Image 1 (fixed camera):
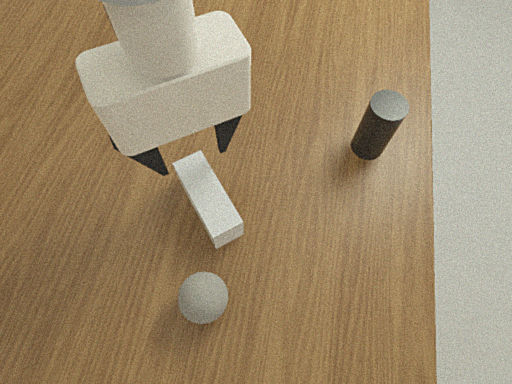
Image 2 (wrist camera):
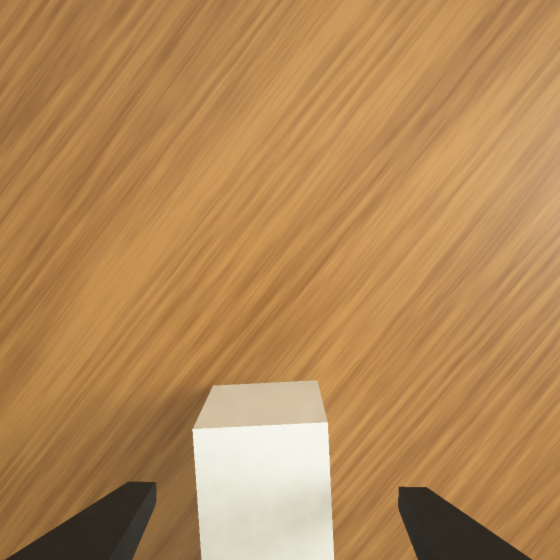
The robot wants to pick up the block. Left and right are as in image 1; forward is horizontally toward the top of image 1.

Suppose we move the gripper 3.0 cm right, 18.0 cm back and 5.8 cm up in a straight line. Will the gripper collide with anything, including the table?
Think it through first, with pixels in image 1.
Path of the gripper's tip: (194, 161) to (207, 365)
Height above the table: 4.2 cm to 10.0 cm
Nothing is in the way.
Answer: No.
